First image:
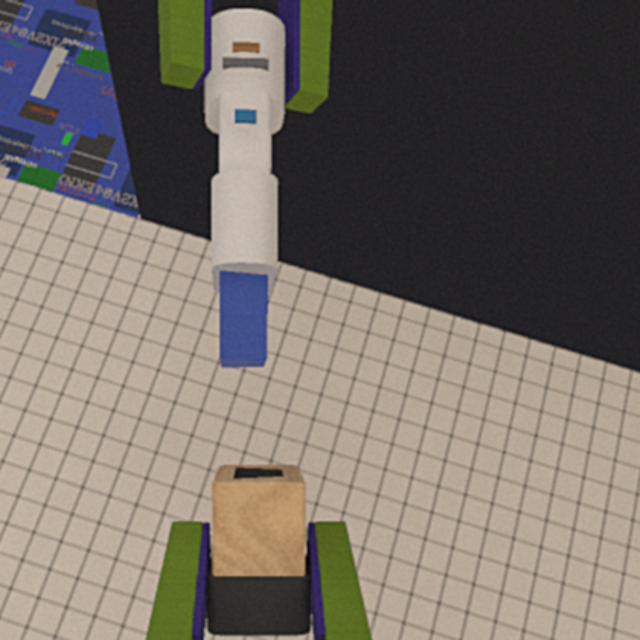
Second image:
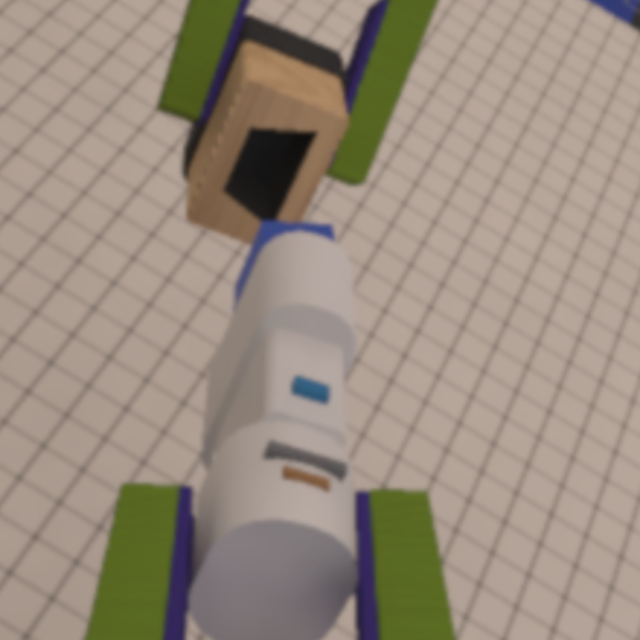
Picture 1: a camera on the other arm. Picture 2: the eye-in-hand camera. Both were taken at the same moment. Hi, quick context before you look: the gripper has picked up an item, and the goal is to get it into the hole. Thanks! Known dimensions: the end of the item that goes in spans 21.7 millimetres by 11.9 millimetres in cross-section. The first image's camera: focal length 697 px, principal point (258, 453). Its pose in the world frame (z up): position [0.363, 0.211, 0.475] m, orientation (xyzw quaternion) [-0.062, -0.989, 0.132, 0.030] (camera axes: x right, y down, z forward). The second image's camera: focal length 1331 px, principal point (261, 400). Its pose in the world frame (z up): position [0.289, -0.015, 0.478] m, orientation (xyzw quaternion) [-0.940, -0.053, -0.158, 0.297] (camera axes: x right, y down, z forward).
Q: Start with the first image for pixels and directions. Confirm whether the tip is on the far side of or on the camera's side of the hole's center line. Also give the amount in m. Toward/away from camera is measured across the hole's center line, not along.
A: Far side, 0.0046 m

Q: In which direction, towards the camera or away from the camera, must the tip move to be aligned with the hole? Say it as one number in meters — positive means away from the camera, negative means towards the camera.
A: -0.0046

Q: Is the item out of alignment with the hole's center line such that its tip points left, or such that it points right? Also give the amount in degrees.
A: Left, 0.4°

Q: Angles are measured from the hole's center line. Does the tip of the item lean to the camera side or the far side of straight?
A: It leans to the camera side, by 5.1°.

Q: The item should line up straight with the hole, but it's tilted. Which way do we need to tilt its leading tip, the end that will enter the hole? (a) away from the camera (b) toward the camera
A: a
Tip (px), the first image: (242, 364)
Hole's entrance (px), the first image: (258, 472)
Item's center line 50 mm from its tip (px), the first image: (244, 168)
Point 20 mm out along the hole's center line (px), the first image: (258, 394)
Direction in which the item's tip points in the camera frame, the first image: [-0.01, 1.00, 0.02]
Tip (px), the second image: (279, 260)
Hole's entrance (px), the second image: (265, 170)
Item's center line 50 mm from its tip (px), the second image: (275, 434)
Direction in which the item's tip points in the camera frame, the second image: [0.02, -0.60, 0.80]
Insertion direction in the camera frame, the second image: [-0.02, -0.53, 0.85]
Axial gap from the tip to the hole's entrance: 0.0275 m
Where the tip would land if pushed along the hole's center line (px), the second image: (275, 198)
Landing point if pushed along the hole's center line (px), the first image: (243, 470)

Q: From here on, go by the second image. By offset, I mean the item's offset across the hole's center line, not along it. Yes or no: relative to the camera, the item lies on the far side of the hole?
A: Yes

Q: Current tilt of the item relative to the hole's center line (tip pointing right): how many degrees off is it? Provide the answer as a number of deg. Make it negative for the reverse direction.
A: 2.6

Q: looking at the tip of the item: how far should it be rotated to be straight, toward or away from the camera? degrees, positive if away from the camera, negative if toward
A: +4.4°
